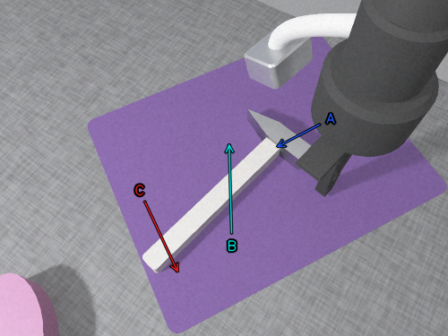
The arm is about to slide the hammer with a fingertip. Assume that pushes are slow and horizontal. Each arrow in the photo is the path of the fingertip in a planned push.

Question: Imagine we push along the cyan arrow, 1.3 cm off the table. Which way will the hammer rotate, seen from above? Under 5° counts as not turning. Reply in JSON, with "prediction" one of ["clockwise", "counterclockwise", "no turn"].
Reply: {"prediction": "clockwise"}

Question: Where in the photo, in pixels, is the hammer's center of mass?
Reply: [273, 147]

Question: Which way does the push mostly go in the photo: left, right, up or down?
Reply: up

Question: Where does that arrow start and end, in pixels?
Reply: From [231, 233] to [229, 145]
